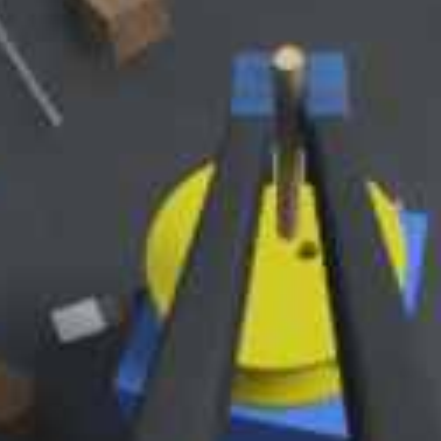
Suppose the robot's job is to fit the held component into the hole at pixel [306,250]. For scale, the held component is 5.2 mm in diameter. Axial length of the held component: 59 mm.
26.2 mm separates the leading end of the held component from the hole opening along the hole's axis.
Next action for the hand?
Shift the held component 4 mm to the right and 10 mm further from the camera. Then guide it straight in.

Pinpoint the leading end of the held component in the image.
x=288, y=231

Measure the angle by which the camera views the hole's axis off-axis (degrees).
30°

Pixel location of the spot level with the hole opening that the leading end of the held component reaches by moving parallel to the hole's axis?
x=290, y=286

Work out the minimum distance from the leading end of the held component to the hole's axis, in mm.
11 mm
